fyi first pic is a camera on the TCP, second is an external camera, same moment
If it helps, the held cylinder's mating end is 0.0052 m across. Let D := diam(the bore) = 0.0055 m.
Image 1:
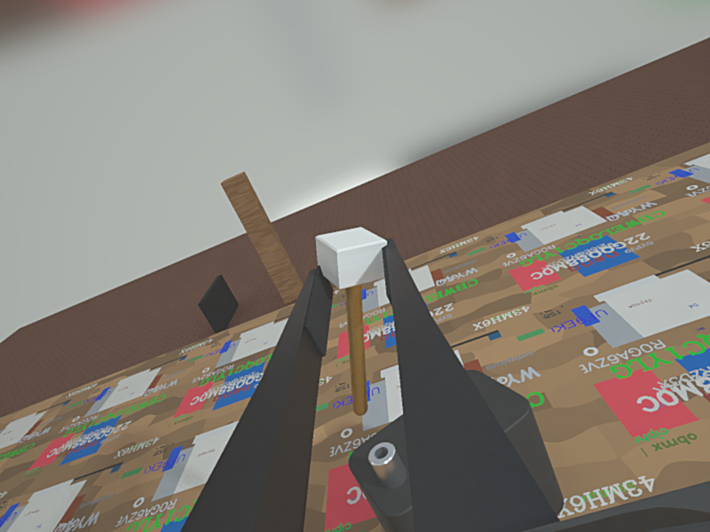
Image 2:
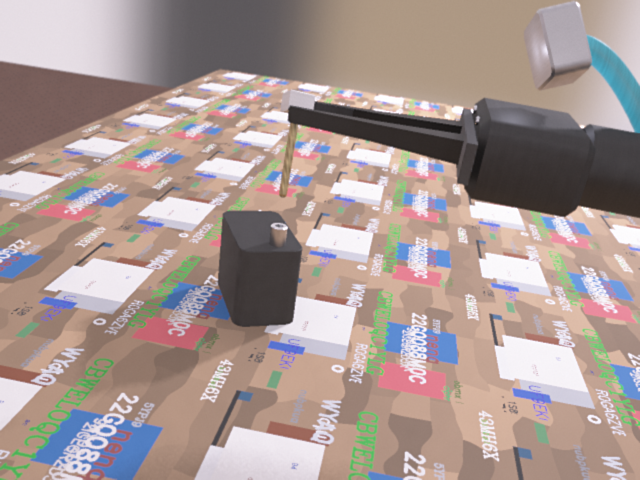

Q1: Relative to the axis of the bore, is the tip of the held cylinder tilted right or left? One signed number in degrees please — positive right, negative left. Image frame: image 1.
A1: -19
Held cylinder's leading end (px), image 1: (360, 413)
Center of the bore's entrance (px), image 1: (381, 452)
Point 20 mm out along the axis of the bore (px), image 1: (359, 411)
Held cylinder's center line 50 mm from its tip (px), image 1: (352, 282)
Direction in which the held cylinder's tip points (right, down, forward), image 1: [0.05, 0.93, 0.37]
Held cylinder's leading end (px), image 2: (282, 197)
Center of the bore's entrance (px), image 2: (279, 225)
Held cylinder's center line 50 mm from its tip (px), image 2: (295, 117)
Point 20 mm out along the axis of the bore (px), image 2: (282, 196)
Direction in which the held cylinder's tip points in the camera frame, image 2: [-0.16, 0.99, 0.04]
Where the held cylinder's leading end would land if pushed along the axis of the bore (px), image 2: (279, 225)
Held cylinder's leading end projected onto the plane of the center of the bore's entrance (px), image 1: (381, 452)
